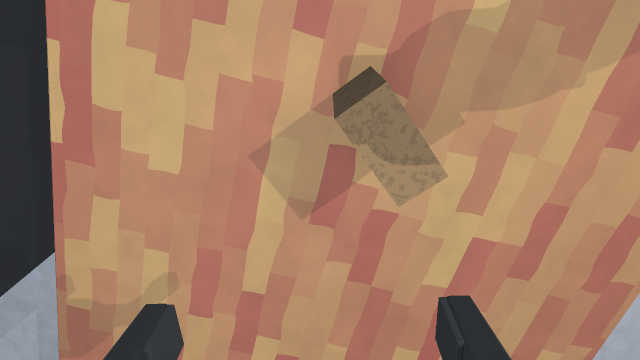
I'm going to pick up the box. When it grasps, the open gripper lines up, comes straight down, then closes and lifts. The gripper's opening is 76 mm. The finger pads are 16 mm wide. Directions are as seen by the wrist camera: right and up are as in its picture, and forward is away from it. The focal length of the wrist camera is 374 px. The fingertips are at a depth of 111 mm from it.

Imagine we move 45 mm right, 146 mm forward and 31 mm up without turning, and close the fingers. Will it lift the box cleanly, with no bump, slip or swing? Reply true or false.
false

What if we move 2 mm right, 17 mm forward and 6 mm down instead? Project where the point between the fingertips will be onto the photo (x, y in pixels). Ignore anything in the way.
(313, 318)

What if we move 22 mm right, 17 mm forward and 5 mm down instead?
(373, 316)

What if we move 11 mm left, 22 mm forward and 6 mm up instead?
(277, 281)

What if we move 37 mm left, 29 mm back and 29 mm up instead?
(129, 237)

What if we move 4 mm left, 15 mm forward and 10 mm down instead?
(294, 334)
